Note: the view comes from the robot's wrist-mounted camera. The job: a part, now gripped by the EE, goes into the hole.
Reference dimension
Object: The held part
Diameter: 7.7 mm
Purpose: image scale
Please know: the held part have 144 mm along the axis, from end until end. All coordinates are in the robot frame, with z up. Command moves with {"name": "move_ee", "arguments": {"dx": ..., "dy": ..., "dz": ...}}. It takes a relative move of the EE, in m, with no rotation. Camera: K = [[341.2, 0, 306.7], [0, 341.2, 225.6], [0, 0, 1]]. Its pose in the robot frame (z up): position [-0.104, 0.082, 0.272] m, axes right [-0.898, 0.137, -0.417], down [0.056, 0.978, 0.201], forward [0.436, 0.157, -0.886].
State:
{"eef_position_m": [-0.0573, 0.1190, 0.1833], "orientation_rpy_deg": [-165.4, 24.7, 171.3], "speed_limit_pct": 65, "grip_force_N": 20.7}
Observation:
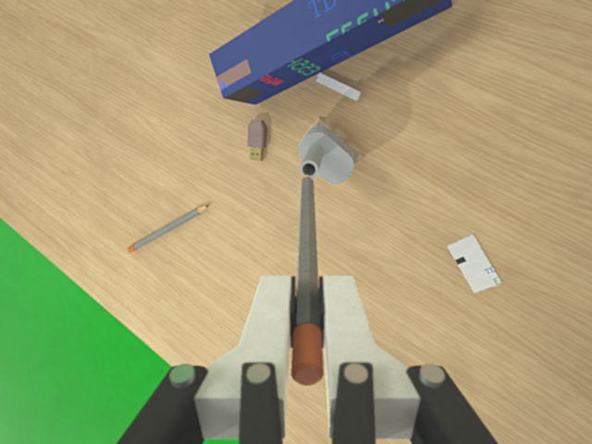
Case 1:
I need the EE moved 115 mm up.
{"name": "move_ee", "arguments": {"dx": 0.0000, "dy": 0.0000, "dz": 0.1150}}

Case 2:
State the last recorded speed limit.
65%
